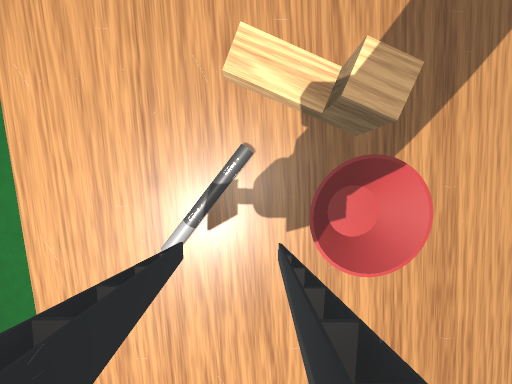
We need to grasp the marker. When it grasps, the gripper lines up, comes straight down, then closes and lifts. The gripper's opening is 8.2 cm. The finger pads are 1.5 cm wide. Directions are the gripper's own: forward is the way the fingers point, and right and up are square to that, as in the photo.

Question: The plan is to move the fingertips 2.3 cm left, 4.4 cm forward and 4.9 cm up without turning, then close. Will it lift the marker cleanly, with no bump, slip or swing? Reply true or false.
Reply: true

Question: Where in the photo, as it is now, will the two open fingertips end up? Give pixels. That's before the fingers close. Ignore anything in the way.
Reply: (176, 189) and (253, 191)

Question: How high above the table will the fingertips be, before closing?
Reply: 0.6 cm
